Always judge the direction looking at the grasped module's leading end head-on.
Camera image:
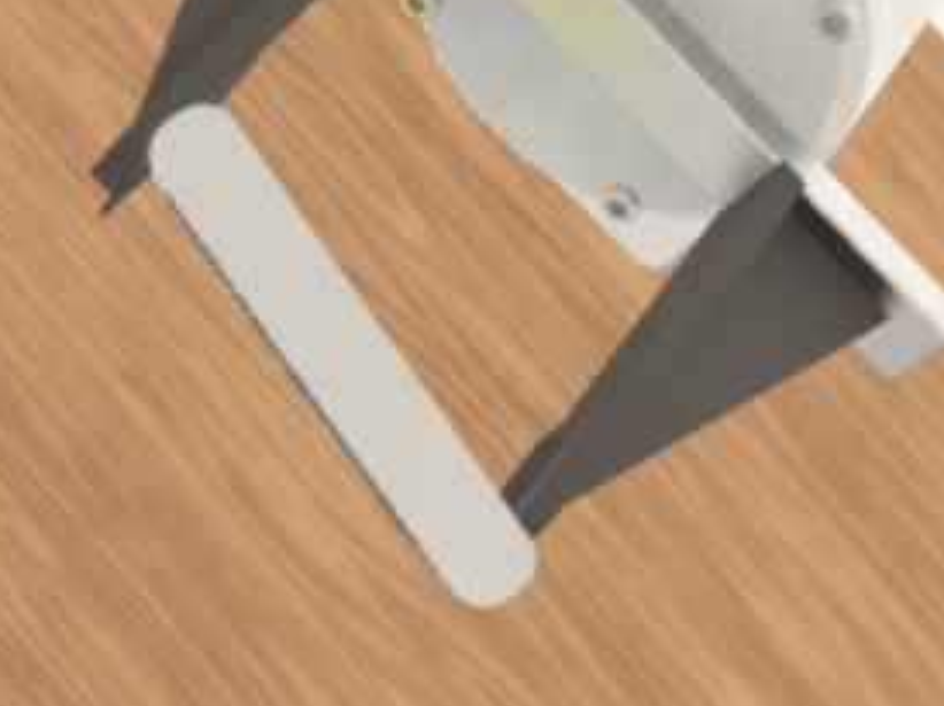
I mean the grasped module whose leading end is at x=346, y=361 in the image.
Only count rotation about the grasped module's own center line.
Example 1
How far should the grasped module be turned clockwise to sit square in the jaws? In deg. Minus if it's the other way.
-11
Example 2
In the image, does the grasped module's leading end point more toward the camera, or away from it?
Toward
